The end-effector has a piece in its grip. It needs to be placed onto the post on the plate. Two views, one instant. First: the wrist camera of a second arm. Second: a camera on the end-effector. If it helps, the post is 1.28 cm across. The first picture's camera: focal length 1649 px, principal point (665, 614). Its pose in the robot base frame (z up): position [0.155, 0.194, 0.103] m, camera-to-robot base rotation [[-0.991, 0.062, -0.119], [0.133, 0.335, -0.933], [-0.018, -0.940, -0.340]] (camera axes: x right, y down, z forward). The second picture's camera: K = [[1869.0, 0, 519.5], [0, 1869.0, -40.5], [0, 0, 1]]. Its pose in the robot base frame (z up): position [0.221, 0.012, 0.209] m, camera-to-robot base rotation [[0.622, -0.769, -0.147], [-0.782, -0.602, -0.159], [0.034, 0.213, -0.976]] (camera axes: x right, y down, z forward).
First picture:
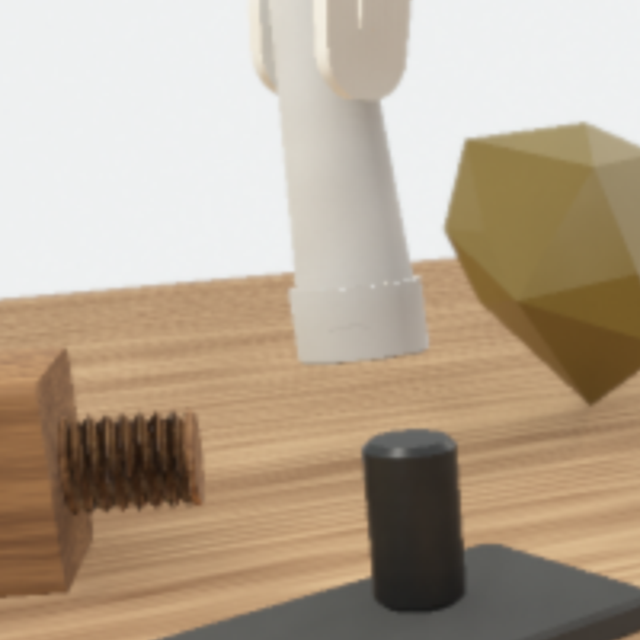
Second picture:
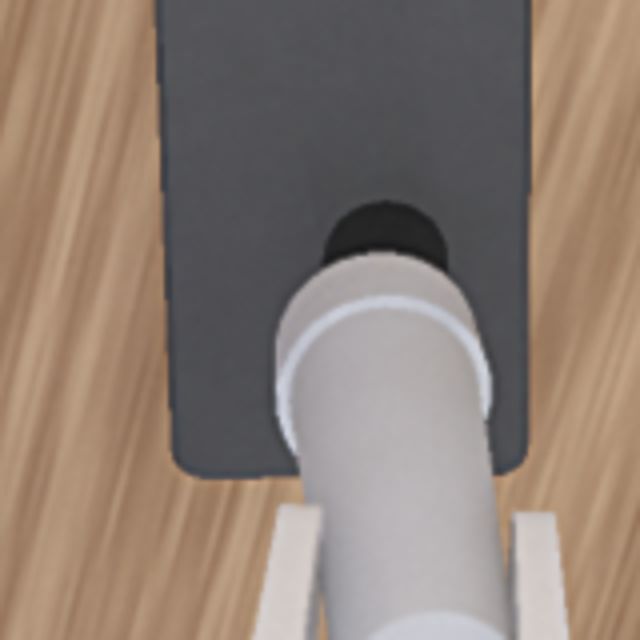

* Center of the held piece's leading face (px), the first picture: (365, 355)
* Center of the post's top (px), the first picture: (408, 438)
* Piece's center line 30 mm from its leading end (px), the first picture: (331, 116)
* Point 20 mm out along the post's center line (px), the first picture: (397, 289)
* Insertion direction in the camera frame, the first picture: [0.02, 0.94, 0.34]
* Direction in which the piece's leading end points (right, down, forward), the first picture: [0.09, 0.96, 0.26]
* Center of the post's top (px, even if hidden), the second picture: (377, 350)
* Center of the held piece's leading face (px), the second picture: (377, 347)
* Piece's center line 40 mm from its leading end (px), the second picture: (418, 611)
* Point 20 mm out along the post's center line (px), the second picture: (367, 454)
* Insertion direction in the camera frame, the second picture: [-0.03, -0.21, 0.98]
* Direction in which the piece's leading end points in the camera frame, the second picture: [-0.14, -0.22, 0.97]
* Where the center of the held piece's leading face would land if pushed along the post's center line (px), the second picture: (382, 292)
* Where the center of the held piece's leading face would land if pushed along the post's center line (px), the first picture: (372, 445)
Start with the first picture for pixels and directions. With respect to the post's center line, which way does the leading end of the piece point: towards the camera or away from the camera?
Towards
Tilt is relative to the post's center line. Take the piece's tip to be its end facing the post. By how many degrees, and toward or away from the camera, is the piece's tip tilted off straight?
5.1 degrees, toward the camera.
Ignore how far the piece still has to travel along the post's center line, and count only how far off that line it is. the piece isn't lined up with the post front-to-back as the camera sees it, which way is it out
forward, toward the camera
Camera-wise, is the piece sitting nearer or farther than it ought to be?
nearer
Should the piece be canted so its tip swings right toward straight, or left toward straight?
Left
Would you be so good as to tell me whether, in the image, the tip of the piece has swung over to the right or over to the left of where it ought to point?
It has swung 3.3° over to the right.
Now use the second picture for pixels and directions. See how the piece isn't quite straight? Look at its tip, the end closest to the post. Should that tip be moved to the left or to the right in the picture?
Right
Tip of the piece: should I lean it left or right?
Right.
